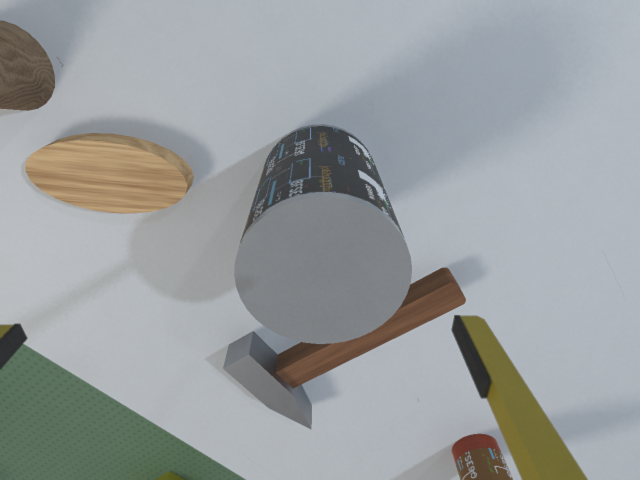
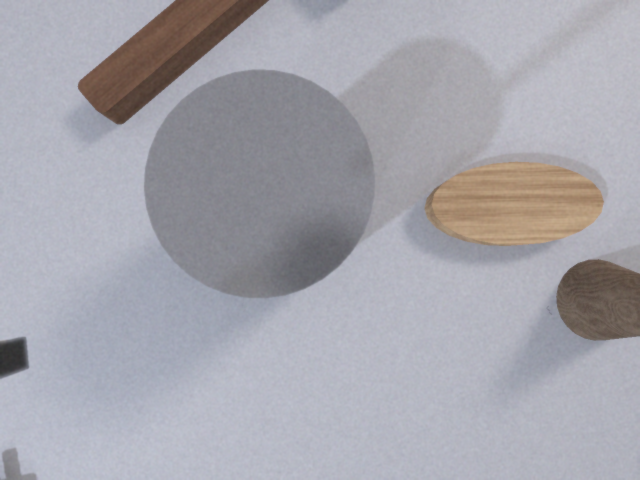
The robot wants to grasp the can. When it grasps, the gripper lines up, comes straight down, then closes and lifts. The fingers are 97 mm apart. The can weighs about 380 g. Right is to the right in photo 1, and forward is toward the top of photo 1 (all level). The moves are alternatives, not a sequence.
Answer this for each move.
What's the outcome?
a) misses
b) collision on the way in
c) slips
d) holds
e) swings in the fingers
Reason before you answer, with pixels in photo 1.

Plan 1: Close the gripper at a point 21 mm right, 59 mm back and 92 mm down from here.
Open fingertips: [225, 292] and [419, 288]
Their height above the table: 86 mm
Way in: clear.
The fingers overlap it by 24 mm from their tips.
They meet a corner or a slope.
That's too steep for friction to hold.
Answer: c

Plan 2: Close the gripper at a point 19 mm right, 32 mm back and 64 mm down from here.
Open fingertips: [200, 279] and [439, 275]
Their height above the table: 114 mm
Way in: clear.
Between the pads: nothing. They close 4 mm short of it.
Answer: a

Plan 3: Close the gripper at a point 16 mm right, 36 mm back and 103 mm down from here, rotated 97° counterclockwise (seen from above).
Open fingertips: [295, 144] and [325, 314]
Their height above the table: 75 mm
Way in: clear.
The fingers overlap it by 35 mm from their tips.
Width at the pads: 73 mm
Once gripped, the pads press on it about 5° from head-on.
Weight: about 380 g
Center of mass: [321, 219], 5 mm horizontally from the middle of where it's gripped
The pads can hold that.
Answer: d

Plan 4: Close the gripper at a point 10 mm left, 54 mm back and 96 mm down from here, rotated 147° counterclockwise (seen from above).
Open fingertips: [167, 232] and [339, 317]
Their height above the table: 82 mm
Way in: clear.
The fingers overlap it by 28 mm from their tips.
They meet a corner or a slope.
That's too steep for friction to hold.
Answer: c

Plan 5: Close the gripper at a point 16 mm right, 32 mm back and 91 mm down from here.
Open fingertips: [207, 246] and [416, 242]
Their height above the table: 87 mm
Way in: clear.
The fingers overlap it by 23 mm from their tips.
Width at the pads: 73 mm
Once gripped, the pads press on it head-on.
Weight: about 380 g
Center of mass: [321, 219], 3 mm horizontally from the middle of where it's gripped
The pads can hold that.
Answer: d

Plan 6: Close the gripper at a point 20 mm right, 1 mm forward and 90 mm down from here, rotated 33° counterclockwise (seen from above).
Open fingertips: [231, 234] and [423, 111]
Their height above the table: 88 mm
Way in: clear.
The fingers overlap it by 22 mm from their tips.
They meet a corner or a slope.
That's too steep for friction to hold.
Answer: c
